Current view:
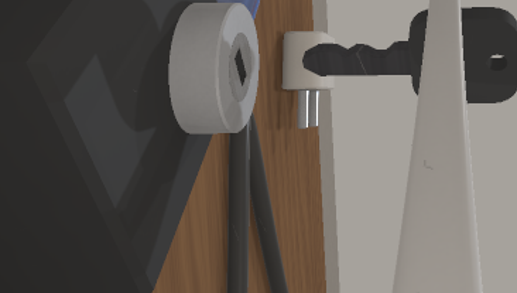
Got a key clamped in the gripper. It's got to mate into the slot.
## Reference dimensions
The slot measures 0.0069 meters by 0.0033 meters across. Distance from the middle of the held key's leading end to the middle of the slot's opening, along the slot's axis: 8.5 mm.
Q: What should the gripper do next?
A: Shift the key 1.3 mm toward the bottom of the picture and 12.8 mm nearer to the camera. Then push it straight in.
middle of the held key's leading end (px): (304, 59)
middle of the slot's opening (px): (240, 67)
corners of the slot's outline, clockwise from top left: (239, 46), (246, 74), (241, 87), (234, 58)
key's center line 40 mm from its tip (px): (507, 56)
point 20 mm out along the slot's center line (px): (351, 65)
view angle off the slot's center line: 72 degrees
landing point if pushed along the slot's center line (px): (261, 59)
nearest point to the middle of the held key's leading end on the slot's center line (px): (287, 66)
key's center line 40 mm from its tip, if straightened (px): (507, 57)
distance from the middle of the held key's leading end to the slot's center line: 12.9 mm
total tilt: 1 degree
